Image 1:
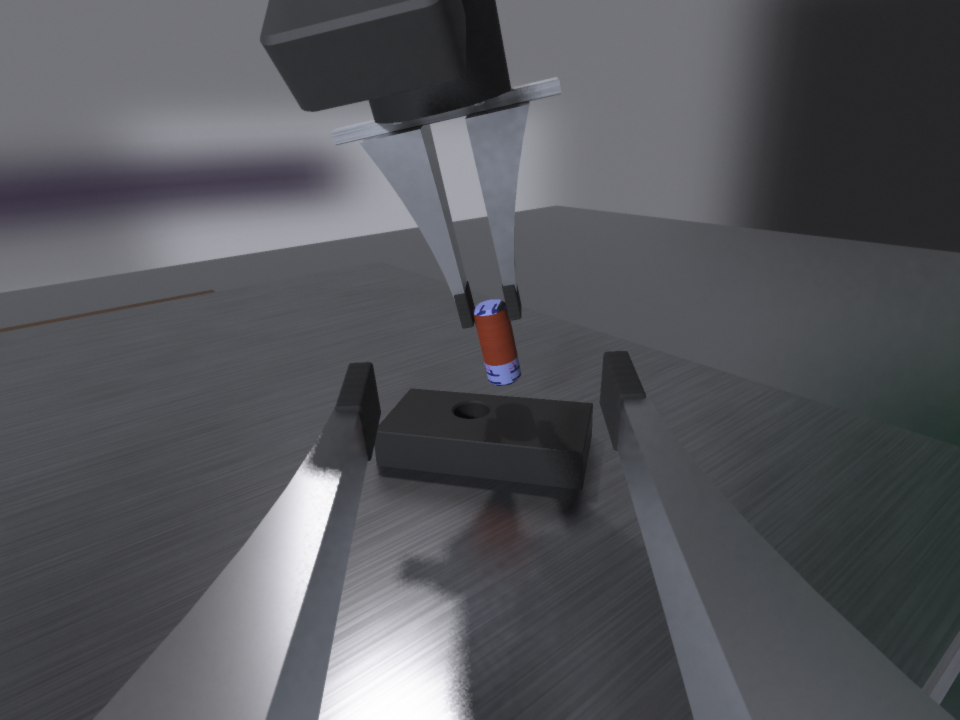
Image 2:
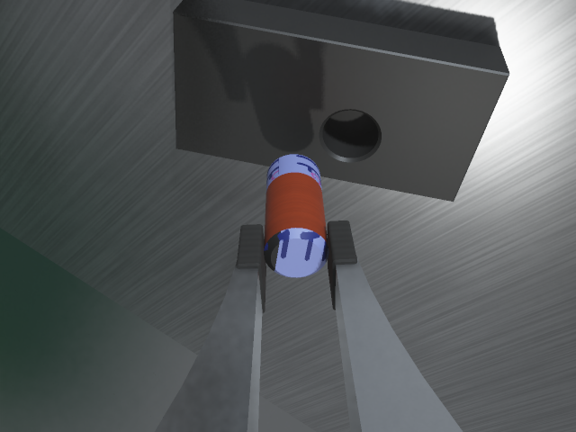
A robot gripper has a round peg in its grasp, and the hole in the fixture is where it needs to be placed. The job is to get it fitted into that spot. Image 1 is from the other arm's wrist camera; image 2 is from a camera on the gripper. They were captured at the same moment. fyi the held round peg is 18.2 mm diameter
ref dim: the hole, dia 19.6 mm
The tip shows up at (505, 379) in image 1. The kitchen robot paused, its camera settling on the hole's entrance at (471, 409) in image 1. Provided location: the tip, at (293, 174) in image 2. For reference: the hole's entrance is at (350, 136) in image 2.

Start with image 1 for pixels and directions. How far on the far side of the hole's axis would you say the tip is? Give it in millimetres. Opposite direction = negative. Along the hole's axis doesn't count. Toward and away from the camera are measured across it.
5.0
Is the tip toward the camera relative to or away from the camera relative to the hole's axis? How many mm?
away, 5.0 mm
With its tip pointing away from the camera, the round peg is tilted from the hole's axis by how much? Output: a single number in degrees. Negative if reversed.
3.7
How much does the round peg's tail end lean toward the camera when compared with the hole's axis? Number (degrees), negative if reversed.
3.7
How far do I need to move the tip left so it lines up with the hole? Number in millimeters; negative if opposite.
18.8
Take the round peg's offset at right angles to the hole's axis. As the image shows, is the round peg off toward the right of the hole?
Yes
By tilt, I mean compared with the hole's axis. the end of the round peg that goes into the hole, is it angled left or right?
right
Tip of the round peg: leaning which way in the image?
Right
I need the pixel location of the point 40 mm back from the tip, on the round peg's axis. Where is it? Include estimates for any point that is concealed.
(490, 311)
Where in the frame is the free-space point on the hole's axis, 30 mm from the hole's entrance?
(469, 358)
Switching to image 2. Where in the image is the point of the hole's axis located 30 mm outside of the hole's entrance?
(344, 189)
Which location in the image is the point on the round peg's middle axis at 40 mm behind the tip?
(296, 249)
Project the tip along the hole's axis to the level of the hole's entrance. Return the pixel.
(299, 150)
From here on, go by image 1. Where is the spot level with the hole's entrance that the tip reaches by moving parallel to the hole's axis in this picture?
(506, 403)
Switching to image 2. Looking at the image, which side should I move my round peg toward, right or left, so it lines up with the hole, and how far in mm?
Right, 17.0 mm
